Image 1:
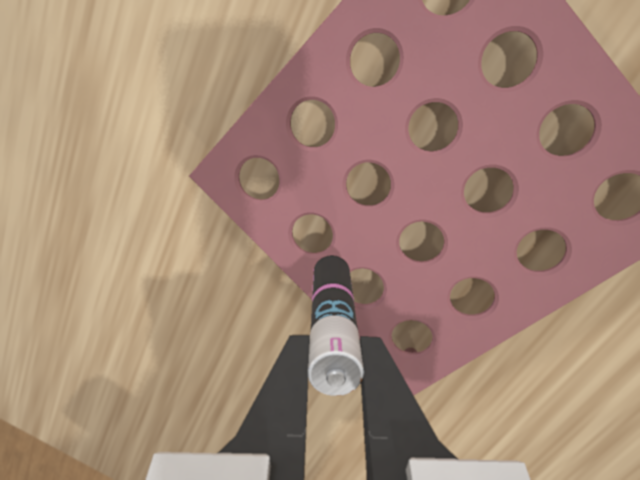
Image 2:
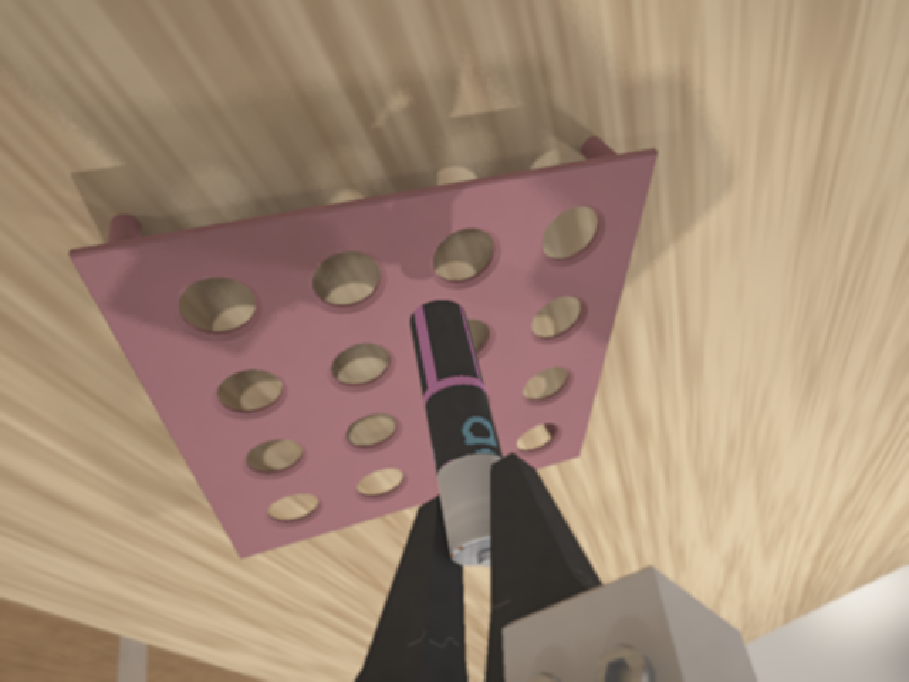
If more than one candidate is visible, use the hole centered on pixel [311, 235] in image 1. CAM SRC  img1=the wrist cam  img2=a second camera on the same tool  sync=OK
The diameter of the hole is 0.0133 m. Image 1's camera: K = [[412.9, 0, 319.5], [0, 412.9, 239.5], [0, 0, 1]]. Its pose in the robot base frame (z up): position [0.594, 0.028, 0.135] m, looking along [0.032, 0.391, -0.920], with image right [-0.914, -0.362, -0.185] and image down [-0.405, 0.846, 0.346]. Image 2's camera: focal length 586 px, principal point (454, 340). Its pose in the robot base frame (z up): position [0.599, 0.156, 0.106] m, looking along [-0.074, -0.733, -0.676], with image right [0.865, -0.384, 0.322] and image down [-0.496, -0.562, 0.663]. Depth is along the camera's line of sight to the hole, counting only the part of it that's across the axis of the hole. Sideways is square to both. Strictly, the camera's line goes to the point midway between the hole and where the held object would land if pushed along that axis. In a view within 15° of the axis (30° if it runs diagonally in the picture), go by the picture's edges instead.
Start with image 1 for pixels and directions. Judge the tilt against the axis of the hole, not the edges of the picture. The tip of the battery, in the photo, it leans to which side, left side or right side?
left

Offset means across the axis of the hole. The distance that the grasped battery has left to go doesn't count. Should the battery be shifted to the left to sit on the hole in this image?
Yes

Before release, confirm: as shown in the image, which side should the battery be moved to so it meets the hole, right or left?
Left

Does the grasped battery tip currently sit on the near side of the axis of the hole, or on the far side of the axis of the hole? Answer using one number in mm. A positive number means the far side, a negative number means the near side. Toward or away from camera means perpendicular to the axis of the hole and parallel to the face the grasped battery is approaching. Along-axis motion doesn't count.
2
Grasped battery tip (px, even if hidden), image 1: (331, 271)
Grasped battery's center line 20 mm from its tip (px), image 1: (333, 308)
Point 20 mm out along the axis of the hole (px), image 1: (296, 260)
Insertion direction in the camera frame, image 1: [0.19, -0.35, 0.92]
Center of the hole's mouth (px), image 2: (465, 259)
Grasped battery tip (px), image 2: (437, 317)
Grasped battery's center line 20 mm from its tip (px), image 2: (457, 408)
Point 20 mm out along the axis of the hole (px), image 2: (503, 323)
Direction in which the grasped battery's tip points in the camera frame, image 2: [-0.18, -0.76, 0.62]
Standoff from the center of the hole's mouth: 13 mm
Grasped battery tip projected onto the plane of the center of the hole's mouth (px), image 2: (418, 277)
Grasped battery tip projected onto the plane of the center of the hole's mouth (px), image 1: (338, 254)
